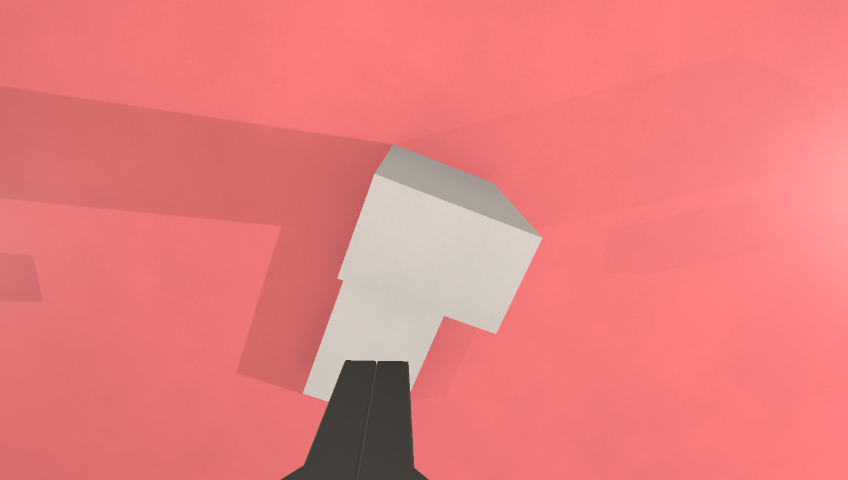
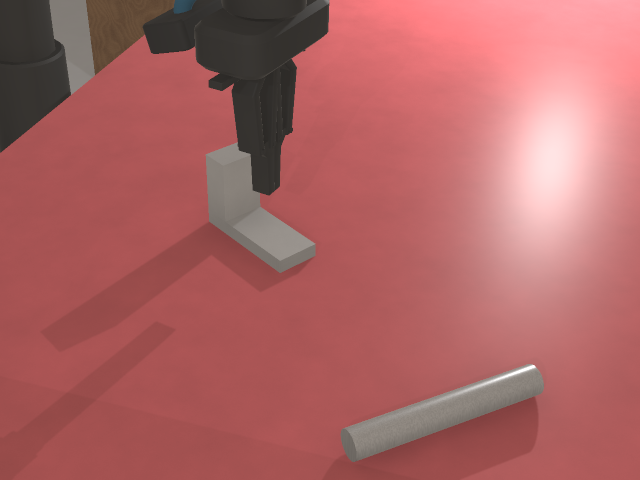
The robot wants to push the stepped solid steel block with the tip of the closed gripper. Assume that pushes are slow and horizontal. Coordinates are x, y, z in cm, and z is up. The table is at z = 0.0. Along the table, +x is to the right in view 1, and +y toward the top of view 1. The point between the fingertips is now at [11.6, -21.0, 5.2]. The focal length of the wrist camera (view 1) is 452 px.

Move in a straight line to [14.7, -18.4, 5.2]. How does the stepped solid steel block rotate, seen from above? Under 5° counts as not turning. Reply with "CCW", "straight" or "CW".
CCW

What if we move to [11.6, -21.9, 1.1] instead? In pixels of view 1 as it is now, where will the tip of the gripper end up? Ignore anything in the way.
[388, 339]

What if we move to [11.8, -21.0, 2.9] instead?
[389, 342]
